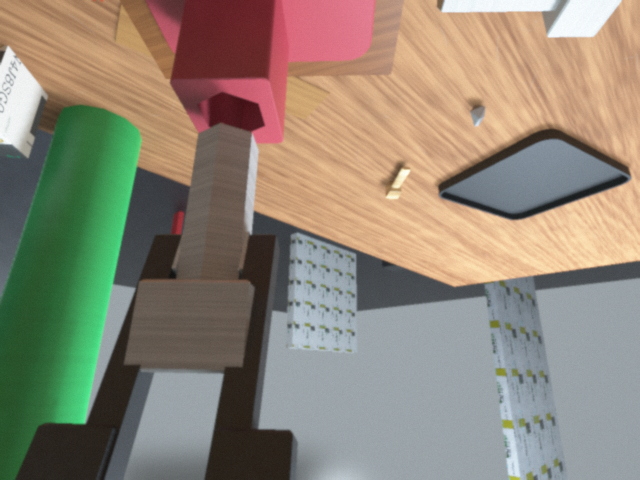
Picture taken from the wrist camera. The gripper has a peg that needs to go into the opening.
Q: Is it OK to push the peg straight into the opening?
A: Yes. It's lined up and straight, so guide it straight in.

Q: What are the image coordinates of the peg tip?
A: (229, 141)

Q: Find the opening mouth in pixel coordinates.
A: (232, 115)

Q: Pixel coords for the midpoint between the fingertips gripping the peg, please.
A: (219, 238)

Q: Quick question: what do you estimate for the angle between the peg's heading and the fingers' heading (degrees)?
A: 17

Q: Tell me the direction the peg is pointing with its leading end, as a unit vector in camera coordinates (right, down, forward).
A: [0.02, -0.94, 0.33]

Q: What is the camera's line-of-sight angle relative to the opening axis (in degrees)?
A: 54

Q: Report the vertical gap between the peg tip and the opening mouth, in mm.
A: 11

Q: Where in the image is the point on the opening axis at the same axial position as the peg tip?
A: (229, 139)

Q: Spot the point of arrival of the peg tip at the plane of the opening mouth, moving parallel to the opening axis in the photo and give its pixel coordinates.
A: (232, 117)
